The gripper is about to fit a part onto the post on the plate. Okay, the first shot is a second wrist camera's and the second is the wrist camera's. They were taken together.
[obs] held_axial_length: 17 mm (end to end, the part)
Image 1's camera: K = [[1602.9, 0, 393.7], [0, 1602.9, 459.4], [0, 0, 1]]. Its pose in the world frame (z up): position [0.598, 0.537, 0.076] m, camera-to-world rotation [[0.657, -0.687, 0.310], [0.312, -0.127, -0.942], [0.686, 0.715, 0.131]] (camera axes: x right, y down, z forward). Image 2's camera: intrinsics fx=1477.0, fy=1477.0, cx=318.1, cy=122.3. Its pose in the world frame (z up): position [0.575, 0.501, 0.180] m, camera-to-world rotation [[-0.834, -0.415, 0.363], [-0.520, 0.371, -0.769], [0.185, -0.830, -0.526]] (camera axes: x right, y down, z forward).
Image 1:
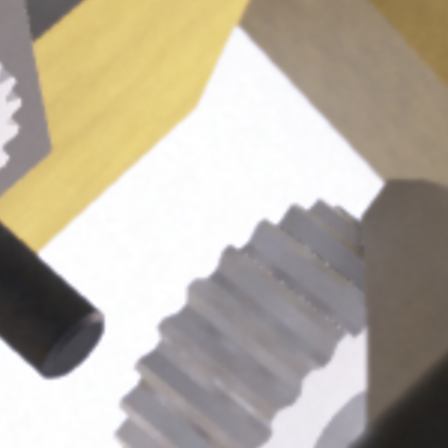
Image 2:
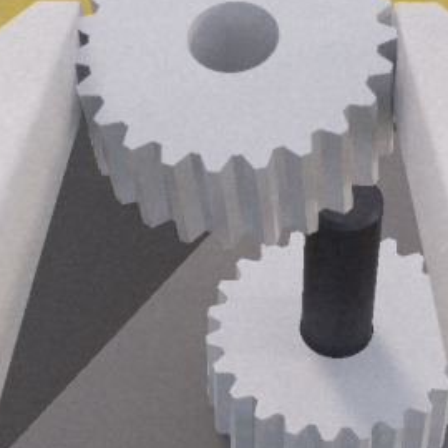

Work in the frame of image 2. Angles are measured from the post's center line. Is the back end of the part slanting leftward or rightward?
It slants leftward.

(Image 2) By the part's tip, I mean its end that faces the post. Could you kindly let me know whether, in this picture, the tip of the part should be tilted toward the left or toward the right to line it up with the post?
The tip should be tilted toward the left.

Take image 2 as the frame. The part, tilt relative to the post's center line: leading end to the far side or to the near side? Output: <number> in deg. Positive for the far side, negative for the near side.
8

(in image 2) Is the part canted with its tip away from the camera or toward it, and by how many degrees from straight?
Tip away from the camera, 8°

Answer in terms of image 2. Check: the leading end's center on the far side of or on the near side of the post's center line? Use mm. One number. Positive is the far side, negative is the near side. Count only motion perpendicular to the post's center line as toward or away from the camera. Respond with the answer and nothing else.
0.1

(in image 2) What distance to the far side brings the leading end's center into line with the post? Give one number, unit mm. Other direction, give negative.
-0.1
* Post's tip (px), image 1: (78, 350)
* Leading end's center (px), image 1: (237, 341)
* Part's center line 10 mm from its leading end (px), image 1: (300, 392)
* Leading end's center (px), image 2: (244, 118)
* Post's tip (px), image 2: (345, 197)
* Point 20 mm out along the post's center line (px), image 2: (351, 94)
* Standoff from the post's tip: 14.9 mm
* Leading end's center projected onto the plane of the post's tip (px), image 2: (245, 194)
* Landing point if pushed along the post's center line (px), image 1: (144, 260)

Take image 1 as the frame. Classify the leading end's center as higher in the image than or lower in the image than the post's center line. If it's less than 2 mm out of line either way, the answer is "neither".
Higher

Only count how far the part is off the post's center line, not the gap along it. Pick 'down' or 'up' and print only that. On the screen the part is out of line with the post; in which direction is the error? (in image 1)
up
